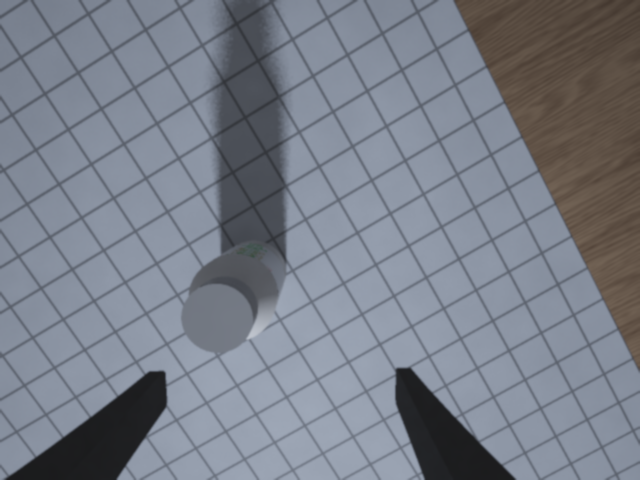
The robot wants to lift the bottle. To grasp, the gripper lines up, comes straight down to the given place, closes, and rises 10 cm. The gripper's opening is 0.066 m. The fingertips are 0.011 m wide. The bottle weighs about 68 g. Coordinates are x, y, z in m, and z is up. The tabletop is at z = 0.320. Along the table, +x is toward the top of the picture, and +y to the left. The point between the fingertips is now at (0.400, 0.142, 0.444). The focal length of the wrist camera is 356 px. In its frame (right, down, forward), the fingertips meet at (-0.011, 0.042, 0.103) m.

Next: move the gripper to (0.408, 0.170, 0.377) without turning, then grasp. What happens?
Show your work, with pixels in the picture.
Open fingertips: (163, 296) and (304, 295)
Their height above the table: 0.057 m
Way in: clear.
The fingers overlap it by 0.029 m from their tips.
Width at the pads: 0.040 m
Once gripped, the pads press on it head-on.
Weight: about 68 g
Center of mass: (241, 287), 0.001 m horizontally from the middle of where it's gripped
The pads can hold that.
Answer: It's held firmly, and lifts cleanly.

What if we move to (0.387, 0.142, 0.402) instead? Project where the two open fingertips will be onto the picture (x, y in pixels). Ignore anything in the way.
(210, 364) and (371, 362)

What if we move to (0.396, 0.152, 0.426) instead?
(158, 370) and (353, 368)

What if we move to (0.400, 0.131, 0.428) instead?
(218, 361) and (416, 359)
